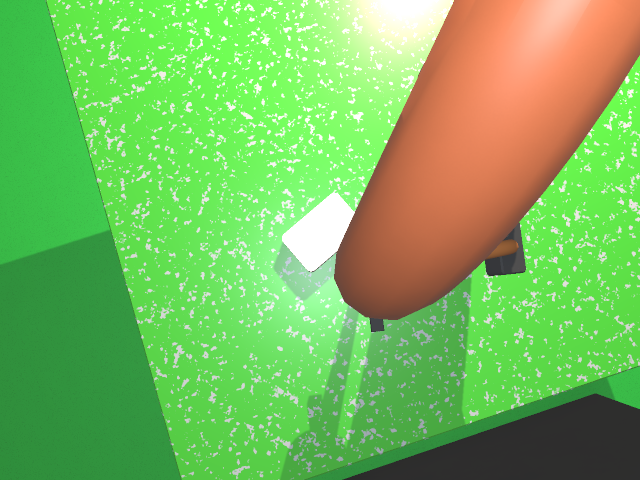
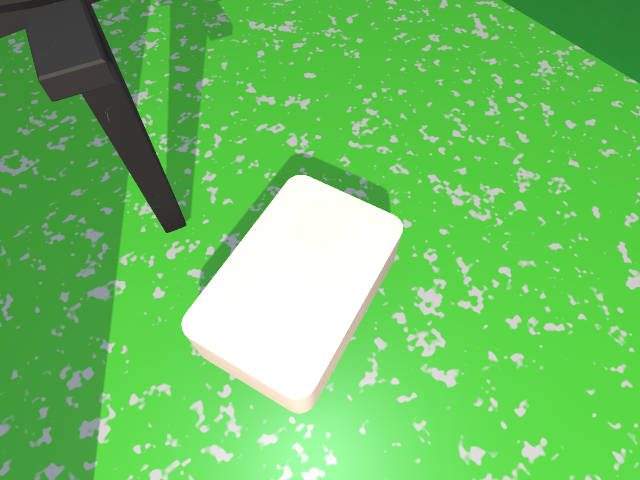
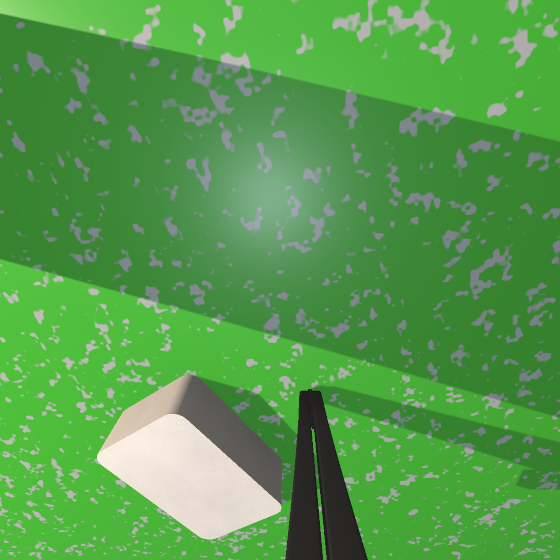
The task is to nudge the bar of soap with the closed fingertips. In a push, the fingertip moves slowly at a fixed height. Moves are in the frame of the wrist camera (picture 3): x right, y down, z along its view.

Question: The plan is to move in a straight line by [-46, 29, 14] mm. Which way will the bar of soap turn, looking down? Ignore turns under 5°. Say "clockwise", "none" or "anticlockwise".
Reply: none

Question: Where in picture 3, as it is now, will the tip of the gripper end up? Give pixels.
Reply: [227, 438]

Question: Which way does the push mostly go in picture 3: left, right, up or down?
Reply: left

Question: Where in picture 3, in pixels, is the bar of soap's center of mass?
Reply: [199, 461]
